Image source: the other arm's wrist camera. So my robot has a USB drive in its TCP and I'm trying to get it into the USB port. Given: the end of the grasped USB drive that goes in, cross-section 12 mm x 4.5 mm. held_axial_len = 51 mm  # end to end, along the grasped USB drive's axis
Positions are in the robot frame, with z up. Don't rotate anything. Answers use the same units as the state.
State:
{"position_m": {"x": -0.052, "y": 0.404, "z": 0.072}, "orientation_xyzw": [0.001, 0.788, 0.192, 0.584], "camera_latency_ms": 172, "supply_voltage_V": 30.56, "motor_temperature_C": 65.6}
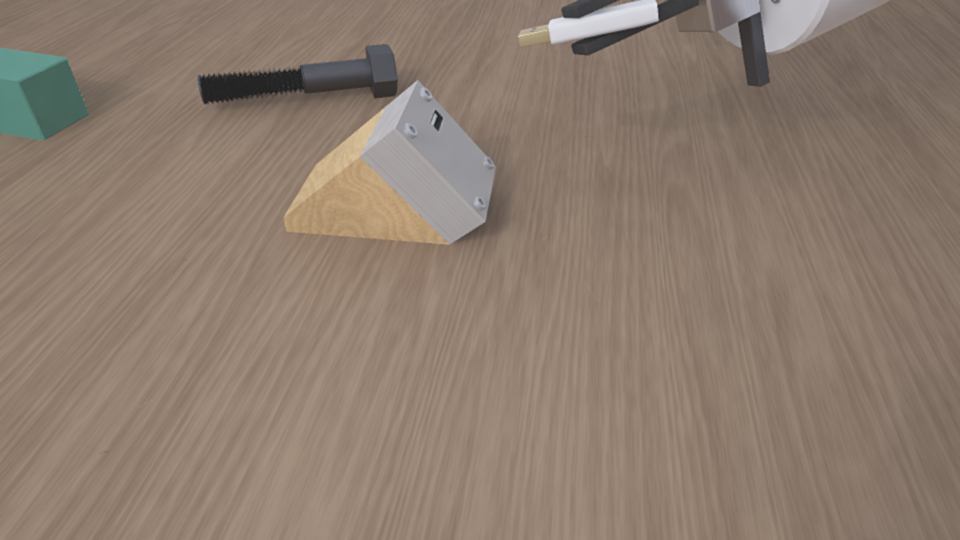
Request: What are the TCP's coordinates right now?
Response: {"x": -0.052, "y": 0.404, "z": 0.072}

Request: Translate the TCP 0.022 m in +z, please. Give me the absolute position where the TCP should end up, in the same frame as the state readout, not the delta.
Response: {"x": -0.052, "y": 0.404, "z": 0.094}

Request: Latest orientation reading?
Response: [0.001, 0.788, 0.192, 0.584]
